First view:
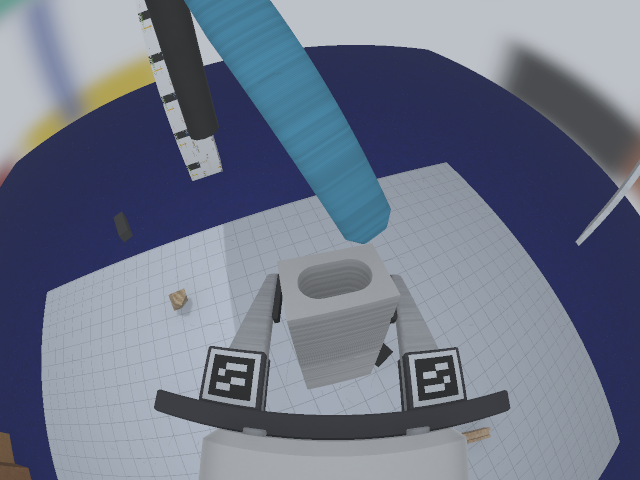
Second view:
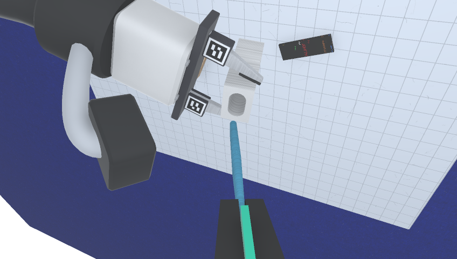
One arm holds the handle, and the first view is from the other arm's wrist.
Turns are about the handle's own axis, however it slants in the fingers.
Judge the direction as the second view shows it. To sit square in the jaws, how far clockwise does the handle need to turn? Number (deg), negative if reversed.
0
